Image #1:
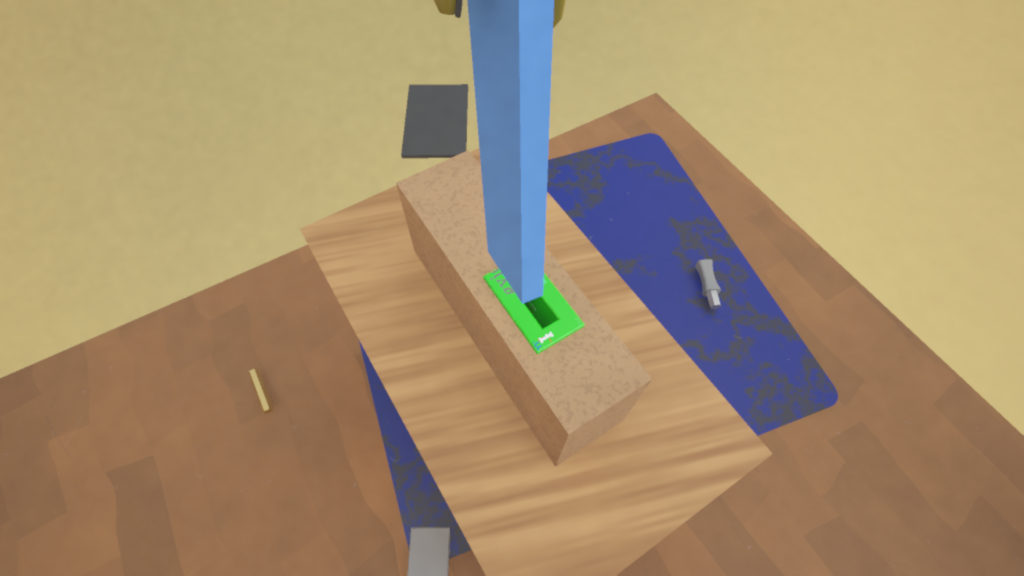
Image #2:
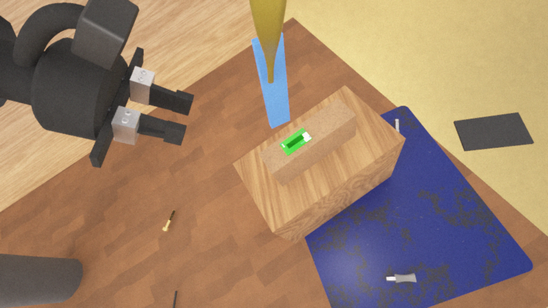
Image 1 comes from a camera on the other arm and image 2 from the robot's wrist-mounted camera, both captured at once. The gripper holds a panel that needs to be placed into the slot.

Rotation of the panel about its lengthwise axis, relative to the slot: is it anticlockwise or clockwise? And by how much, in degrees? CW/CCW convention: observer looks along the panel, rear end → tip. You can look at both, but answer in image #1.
6° clockwise
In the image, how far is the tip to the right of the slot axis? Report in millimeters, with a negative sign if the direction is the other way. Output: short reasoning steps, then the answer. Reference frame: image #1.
Tip at (514,273), slot at (532,299)
Gap along the axis ≈ 30.7 mm
Pushed straight in, it lands at (512,325)
Its miss has a component of 18.0 px to the left
Scale that way ≈ 3.18 px/mm
Offset = 18.0 / 3.18 = 5.7 mm
=> -5.7
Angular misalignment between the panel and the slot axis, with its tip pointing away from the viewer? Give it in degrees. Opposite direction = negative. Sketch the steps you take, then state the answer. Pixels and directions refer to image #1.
If it were straight, the panel would be seen about 32° from end-on
It's seen about 42° from end-on
Its rear end leans 42 - 32 = 10° away from the viewer, so its tip points toward the viewer
=> -10
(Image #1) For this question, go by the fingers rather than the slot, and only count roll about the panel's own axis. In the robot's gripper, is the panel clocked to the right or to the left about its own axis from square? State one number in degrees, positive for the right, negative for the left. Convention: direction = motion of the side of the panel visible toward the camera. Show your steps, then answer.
Across its tip, its midline runs from (504,277) to (524,269)
Square in the fingers, that would run from (503,273) to (525,273)
So it's rolled about 26° to the right
=> 26
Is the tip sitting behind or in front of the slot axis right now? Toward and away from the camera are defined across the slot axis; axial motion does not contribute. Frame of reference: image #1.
in front
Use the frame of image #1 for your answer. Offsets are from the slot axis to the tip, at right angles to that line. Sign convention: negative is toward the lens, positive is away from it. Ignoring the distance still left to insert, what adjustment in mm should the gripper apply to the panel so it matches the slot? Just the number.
9.6
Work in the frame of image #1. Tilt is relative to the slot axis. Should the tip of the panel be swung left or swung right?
It should be swung left.
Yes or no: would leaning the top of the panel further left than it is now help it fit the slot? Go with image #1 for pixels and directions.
no
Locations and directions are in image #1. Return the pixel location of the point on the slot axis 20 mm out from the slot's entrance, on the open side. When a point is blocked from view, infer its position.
(535,265)
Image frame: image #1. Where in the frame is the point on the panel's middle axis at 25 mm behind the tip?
(512,198)
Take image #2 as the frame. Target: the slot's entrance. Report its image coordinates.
(295,141)
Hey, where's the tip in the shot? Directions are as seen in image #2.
(279,122)
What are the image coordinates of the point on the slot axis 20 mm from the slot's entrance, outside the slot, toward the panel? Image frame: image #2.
(291,132)
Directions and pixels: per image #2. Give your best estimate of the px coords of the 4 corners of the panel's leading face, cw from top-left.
(269,124), (287,116), (290,120), (271,128)
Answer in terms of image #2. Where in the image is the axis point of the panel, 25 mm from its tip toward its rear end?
(277,106)
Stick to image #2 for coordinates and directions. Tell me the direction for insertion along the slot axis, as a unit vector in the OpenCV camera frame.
[0.28, 0.41, 0.87]
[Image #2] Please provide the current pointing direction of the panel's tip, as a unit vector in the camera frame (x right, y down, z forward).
[0.11, 0.45, 0.88]
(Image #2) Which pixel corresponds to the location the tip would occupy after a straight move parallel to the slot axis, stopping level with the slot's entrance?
(286,137)
